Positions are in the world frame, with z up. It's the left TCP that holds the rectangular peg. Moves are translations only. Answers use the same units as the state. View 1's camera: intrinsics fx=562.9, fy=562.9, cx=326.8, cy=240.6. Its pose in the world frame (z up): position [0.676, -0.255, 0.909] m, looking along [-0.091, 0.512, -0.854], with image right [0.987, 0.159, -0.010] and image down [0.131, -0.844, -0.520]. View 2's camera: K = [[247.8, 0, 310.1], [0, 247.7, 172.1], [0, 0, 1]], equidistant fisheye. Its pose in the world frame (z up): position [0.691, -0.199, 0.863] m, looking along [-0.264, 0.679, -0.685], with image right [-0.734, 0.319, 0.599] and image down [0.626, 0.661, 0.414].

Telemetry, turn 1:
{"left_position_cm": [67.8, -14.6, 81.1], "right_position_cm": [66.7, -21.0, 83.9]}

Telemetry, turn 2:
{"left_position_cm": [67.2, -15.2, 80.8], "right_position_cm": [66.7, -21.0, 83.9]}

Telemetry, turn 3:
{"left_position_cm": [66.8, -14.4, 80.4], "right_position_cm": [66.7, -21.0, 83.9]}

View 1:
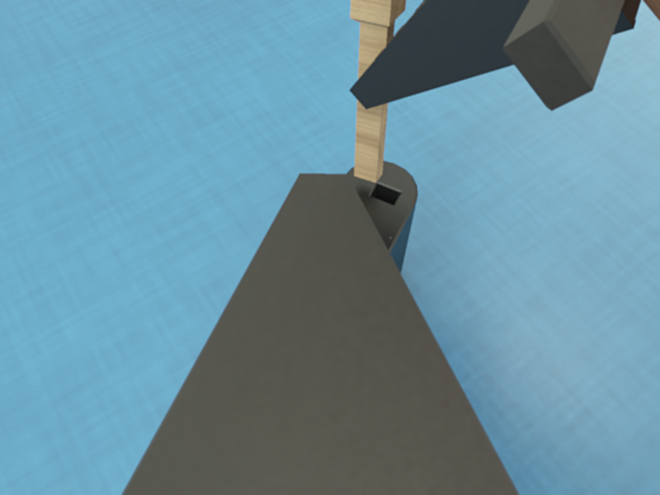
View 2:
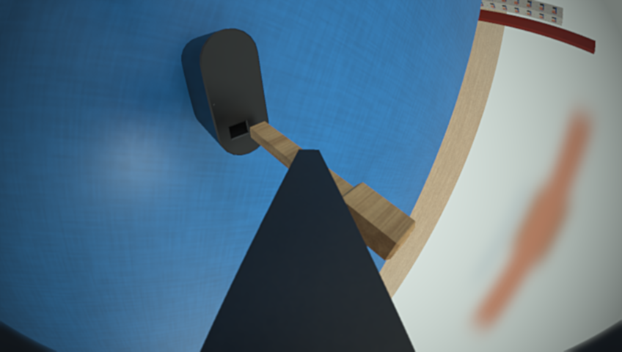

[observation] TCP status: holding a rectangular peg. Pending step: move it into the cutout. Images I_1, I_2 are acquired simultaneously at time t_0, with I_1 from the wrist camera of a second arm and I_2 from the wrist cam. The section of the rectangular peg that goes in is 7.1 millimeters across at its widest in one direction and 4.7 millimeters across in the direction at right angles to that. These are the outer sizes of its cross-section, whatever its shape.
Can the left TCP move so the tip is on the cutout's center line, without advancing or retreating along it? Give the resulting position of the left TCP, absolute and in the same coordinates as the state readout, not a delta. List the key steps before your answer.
Now at [66.8, -14.4, 80.4]
Move by [0.6, -0.2, 0.0]
x: 66.8 + 0.6 = 67.4
y: -14.4 - 0.2 = -14.6
z: 80.4 + 0.0 = 80.4
Final answer: [67.4, -14.6, 80.4]
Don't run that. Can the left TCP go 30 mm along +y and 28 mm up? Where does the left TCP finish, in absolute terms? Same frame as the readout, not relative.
[66.8, -11.4, 83.2]
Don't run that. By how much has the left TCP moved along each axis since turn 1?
[-1.0, 0.2, -0.7]
